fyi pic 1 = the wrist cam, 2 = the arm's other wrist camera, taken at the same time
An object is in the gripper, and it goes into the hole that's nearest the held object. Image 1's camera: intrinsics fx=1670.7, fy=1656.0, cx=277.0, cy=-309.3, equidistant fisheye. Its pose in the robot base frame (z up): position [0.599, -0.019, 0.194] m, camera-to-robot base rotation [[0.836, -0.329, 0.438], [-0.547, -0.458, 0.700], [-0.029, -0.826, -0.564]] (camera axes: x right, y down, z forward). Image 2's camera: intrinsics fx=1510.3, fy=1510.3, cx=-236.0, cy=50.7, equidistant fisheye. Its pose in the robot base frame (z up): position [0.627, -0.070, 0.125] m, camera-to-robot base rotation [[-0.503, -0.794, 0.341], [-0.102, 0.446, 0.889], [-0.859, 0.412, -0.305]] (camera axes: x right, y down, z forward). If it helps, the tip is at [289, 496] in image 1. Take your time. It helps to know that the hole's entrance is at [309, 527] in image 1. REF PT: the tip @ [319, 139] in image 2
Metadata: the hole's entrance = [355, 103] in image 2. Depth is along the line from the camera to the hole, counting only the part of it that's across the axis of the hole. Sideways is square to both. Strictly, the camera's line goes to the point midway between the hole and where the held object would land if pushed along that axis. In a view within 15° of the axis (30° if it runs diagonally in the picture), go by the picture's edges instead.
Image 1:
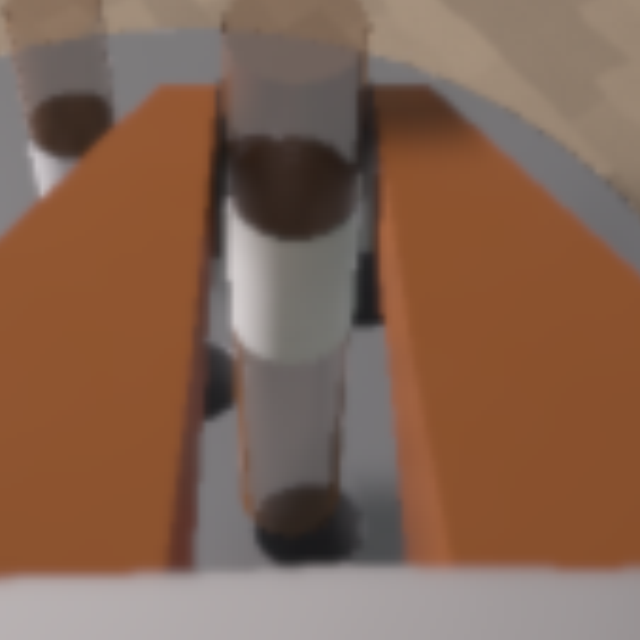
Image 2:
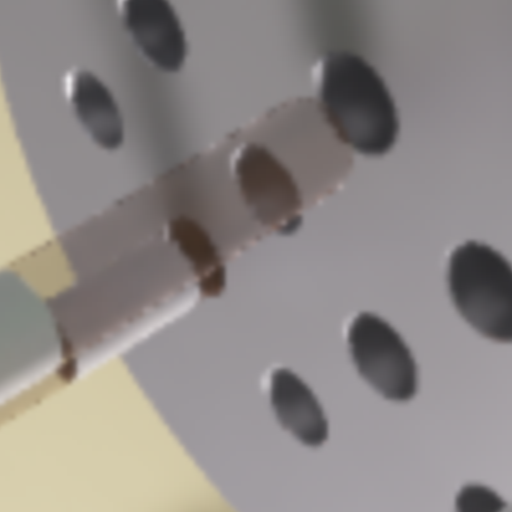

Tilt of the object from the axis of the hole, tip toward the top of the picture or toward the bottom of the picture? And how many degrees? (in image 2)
0 degrees
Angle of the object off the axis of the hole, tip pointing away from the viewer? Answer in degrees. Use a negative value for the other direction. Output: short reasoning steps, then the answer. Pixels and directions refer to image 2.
If it were straight, the object would be seen about 55° from end-on
It's seen about 52° from end-on
Its back end leans 55 - 52 = 3° toward the viewer, so its tip points away from the viewer
Answer: 3
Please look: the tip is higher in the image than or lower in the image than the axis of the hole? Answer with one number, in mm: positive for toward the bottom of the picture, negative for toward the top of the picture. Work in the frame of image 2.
1.0
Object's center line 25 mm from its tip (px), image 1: [291, 380]
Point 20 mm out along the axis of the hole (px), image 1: [306, 433]
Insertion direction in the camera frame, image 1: [0.03, 0.83, 0.56]
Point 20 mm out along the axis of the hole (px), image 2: [204, 199]
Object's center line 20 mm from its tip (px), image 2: [169, 233]
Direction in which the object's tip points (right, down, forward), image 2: [0.85, -0.39, 0.36]
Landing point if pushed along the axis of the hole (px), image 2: [350, 119]
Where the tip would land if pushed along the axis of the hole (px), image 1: [290, 515]
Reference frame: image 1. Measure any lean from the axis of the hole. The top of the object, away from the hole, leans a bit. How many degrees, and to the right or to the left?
2° to the right
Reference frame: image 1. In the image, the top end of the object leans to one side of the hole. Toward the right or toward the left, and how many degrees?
Toward the right, 2°
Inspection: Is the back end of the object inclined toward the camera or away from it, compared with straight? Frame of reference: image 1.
The back end is inclined 3° toward the camera.
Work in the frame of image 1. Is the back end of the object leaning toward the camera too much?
Yes
